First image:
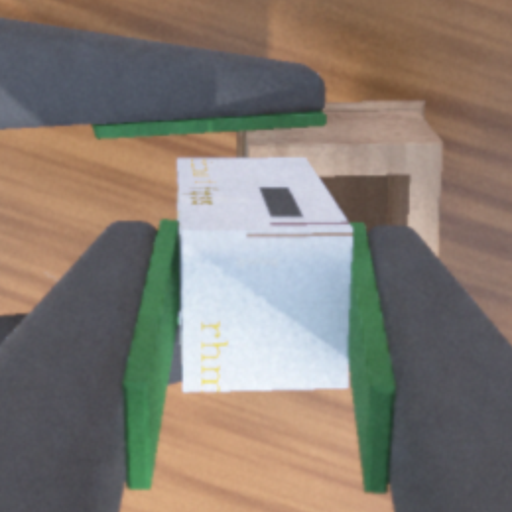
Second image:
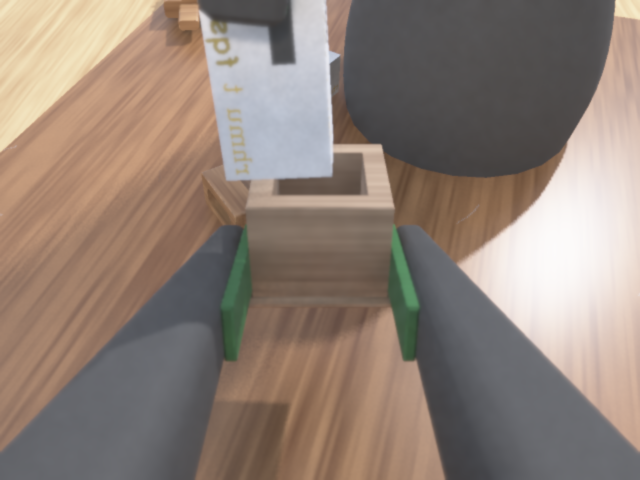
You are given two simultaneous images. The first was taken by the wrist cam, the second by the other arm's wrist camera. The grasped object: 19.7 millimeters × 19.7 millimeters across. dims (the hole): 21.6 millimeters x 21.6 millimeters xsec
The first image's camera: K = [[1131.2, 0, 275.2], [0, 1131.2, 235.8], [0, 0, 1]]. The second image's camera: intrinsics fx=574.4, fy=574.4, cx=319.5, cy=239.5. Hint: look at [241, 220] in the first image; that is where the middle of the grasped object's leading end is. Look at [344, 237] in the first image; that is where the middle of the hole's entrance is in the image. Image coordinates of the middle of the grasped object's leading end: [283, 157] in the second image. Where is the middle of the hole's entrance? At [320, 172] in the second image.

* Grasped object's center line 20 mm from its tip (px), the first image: [251, 255]
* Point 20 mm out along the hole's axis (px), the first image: [359, 278]
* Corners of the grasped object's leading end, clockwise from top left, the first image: [176, 158], [305, 157], [302, 280], [177, 282]
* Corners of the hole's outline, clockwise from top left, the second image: [277, 152], [362, 152], [368, 195], [271, 195]
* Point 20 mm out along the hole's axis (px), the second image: [320, 90]
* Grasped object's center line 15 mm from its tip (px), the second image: [275, 82]
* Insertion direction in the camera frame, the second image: [0.00, 0.82, 0.57]
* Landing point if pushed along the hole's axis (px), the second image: [285, 211]
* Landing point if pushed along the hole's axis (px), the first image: [239, 197]
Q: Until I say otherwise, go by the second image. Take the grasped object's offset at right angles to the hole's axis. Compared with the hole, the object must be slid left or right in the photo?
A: Right
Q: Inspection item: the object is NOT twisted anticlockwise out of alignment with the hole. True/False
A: True
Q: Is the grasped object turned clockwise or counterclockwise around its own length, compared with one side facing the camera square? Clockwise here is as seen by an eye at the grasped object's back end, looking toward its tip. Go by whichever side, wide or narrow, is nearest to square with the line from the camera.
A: Clockwise
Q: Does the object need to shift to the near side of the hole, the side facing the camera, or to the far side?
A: far
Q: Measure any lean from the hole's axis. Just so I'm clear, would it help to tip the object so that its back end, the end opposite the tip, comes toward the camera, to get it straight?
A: Yes
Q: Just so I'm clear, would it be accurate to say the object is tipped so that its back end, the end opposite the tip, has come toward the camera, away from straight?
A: No
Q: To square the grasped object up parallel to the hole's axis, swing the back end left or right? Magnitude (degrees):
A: 3 degrees right
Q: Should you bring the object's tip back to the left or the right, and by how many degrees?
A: The left, 3°
